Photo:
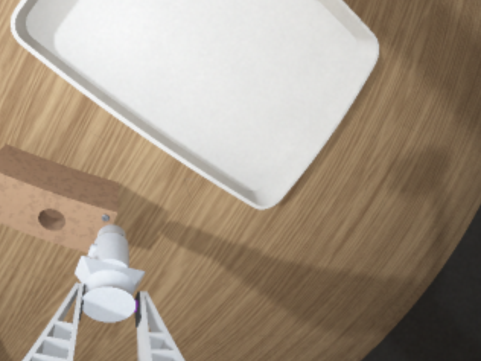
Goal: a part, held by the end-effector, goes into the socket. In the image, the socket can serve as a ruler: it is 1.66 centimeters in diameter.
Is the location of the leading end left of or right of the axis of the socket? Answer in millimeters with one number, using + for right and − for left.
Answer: 36
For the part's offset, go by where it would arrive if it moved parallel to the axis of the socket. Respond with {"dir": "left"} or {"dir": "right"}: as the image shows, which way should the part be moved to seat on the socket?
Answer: {"dir": "left"}
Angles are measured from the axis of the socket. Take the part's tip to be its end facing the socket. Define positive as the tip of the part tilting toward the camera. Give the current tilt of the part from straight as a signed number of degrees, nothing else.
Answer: -5
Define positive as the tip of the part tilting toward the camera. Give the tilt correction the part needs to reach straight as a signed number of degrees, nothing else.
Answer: 5
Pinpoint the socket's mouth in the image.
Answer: (51, 220)
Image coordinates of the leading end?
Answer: (111, 233)
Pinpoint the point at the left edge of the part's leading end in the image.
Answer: (100, 231)
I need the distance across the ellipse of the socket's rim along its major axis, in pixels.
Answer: 28 px
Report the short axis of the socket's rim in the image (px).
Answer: 21 px
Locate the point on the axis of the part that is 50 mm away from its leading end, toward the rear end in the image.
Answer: (109, 286)
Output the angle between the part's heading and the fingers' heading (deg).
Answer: 5°
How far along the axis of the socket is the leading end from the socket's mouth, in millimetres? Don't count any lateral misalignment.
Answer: 4 mm
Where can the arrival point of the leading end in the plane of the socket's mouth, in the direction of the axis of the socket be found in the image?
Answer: (112, 229)
